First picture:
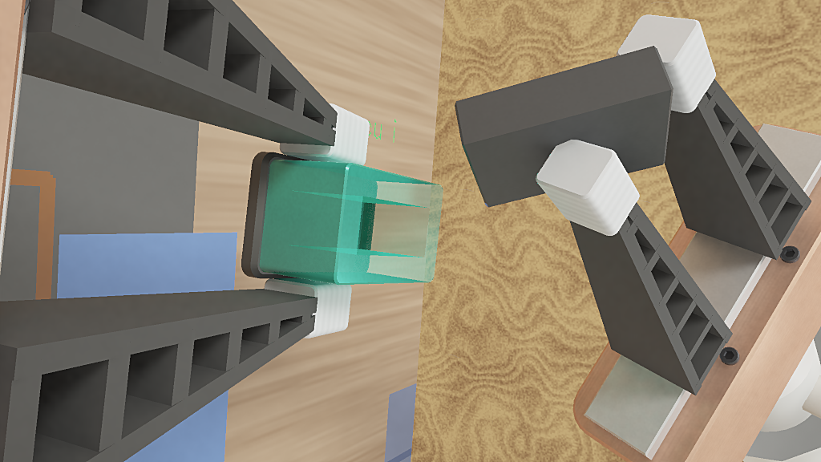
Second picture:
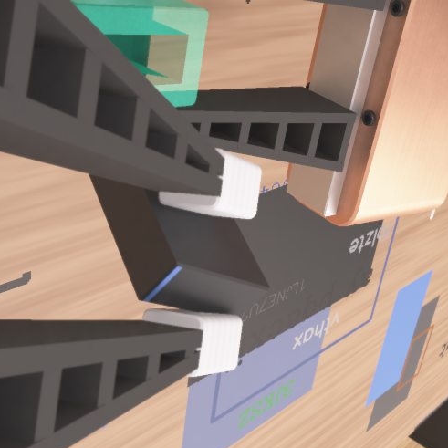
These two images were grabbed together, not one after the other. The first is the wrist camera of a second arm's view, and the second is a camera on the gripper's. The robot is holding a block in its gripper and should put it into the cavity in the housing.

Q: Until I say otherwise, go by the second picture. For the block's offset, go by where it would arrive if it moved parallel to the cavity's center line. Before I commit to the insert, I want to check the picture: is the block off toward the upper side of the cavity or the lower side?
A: It's off toward the lower side in the picture.
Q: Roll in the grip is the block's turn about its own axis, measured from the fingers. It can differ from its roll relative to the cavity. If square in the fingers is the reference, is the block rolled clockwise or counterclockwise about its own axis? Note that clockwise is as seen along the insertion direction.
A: clockwise
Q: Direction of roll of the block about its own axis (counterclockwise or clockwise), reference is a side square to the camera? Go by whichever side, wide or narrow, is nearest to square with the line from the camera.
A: counterclockwise
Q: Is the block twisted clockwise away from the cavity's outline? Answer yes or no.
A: Yes
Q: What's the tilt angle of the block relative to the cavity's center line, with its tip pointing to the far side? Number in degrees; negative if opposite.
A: +9
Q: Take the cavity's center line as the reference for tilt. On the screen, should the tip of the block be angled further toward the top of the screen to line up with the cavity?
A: No
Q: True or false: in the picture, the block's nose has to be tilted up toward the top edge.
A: False
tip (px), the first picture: (470,158)
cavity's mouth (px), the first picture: (396,229)
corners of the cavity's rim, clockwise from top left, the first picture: (363,196), (429,208), (424,257), (356,254)
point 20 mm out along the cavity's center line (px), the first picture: (480,238)
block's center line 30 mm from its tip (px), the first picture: (613,121)
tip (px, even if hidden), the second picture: (144,155)
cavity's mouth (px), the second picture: (141,60)
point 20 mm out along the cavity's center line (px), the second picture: (204,89)
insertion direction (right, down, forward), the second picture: [-0.77, -0.43, 0.46]
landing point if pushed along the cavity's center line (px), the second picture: (108,135)
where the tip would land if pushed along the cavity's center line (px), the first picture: (421,156)
